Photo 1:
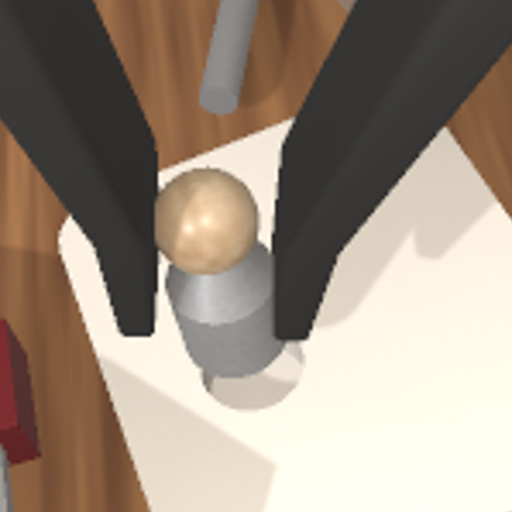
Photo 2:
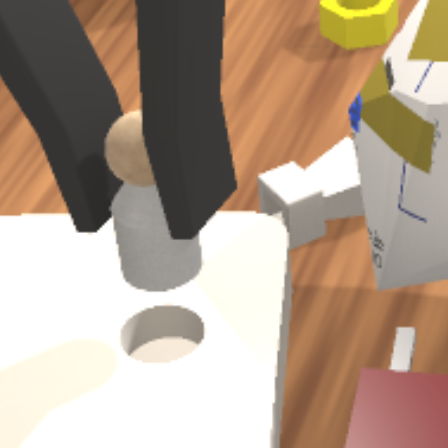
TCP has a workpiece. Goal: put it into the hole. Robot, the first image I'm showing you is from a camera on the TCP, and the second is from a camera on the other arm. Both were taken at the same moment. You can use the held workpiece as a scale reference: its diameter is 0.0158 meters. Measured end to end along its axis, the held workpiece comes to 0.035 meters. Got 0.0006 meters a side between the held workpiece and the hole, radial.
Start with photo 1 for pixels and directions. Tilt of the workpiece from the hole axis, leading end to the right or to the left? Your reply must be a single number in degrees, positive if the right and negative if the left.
-1
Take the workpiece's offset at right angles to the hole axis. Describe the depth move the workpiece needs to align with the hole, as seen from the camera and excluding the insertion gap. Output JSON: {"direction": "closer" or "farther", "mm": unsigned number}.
{"direction": "farther", "mm": 3.1}
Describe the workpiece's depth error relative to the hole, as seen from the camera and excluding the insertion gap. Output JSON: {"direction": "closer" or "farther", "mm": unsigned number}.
{"direction": "closer", "mm": 3.1}
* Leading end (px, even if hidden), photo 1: (236, 334)
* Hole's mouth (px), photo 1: (251, 364)
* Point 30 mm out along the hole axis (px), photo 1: (218, 256)
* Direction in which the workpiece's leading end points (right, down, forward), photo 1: [0.18, 0.59, 0.79]
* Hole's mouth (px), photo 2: (162, 333)
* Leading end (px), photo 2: (162, 267)
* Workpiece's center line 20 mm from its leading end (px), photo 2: (149, 183)
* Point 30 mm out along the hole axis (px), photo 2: (145, 212)
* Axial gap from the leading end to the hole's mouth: 1.44 cm
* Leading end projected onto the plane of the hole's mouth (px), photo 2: (170, 323)
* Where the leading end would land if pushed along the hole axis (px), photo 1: (251, 381)
